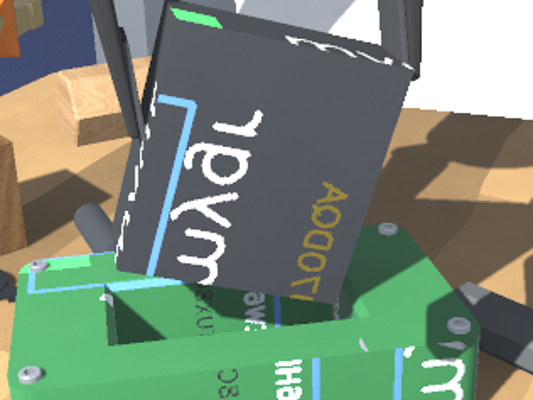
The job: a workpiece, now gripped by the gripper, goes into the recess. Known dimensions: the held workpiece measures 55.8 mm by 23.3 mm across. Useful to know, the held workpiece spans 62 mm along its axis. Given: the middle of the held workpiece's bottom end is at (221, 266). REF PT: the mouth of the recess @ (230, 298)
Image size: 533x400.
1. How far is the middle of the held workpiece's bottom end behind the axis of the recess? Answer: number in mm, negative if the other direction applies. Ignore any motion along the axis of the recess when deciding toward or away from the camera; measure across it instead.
-2.1
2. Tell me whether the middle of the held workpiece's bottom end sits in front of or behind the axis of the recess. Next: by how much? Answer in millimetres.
2.1 mm in front
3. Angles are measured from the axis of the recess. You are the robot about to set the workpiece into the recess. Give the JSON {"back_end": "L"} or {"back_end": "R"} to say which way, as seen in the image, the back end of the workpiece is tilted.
{"back_end": "R"}
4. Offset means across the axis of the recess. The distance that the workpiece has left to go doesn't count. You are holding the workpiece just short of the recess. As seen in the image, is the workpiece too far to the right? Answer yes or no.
No
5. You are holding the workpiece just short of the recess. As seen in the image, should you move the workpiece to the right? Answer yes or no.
Yes
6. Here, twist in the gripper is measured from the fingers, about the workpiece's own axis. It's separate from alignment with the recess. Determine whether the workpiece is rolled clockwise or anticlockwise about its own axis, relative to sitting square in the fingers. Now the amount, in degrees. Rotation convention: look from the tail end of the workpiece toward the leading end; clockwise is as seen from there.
0 degrees
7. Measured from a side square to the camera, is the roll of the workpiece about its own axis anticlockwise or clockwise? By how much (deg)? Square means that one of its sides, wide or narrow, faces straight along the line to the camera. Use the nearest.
17 degrees anticlockwise
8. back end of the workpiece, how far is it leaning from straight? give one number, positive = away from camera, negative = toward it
+2°
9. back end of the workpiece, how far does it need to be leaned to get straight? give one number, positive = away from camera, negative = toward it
-2°
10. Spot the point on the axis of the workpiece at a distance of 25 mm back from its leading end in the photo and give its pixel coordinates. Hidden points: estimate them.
(246, 176)
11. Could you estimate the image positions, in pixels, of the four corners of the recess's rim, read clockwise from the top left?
(111, 284), (331, 261), (360, 313), (115, 341)
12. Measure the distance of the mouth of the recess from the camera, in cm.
24.4 cm
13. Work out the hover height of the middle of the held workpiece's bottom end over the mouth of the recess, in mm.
10.8
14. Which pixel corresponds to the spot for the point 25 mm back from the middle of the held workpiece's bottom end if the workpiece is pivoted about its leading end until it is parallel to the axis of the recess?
(216, 175)
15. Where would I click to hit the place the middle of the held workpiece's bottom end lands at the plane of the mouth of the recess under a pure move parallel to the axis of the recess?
(223, 302)
